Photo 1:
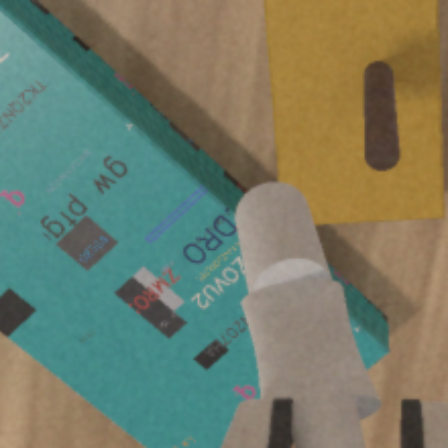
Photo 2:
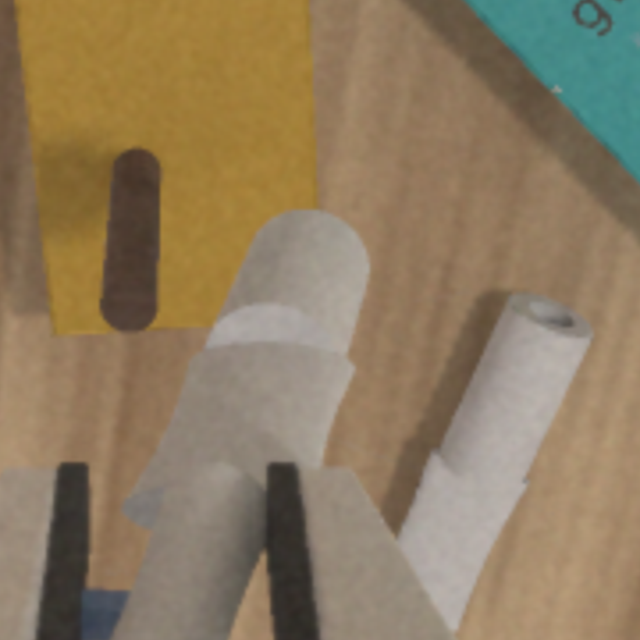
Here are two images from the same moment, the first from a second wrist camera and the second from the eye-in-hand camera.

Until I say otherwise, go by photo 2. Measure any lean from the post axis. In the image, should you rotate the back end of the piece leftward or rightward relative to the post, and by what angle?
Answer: Rightward, 11°
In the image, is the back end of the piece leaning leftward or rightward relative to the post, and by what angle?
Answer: Leftward, 11°
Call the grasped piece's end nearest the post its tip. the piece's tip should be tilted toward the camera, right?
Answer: yes
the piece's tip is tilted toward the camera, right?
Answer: no
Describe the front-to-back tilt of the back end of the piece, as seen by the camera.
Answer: Leaning toward the camera
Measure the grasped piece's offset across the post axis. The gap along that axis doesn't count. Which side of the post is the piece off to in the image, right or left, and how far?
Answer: Right, 16.7 mm
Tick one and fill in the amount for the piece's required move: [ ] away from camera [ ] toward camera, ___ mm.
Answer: Away from camera, 6.2 mm
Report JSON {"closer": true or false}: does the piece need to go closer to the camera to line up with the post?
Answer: {"closer": false}
